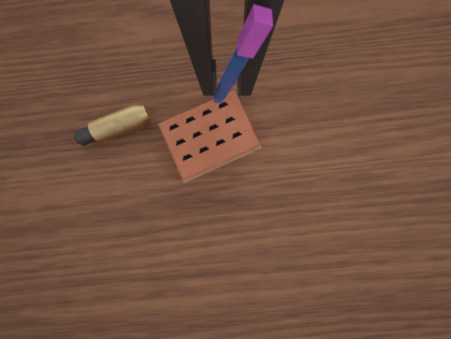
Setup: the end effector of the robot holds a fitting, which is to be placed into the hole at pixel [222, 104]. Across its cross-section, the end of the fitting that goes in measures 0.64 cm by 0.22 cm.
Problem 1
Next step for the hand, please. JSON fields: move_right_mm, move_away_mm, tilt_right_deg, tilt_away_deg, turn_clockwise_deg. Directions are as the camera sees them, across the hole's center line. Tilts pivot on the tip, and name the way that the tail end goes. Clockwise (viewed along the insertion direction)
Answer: {"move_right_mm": 4.2, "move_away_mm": 1.0, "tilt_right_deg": -18, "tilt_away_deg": -7, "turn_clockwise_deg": -24}
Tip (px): [216, 102]
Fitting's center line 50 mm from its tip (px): [244, 51]
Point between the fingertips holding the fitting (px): [227, 90]
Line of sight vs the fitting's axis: 32°
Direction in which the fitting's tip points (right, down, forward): [-0.30, 0.20, 0.93]
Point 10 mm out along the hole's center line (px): [222, 99]
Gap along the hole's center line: 9.1 mm
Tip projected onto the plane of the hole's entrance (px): [217, 106]
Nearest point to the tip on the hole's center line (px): [222, 100]
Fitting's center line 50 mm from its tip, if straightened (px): [211, 62]
